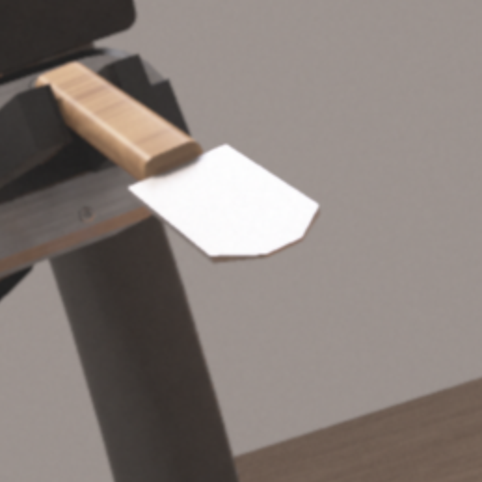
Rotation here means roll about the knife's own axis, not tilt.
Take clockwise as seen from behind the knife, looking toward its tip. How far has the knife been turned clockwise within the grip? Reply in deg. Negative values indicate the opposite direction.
+5.6

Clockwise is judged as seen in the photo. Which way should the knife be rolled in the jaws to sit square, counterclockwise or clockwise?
clockwise
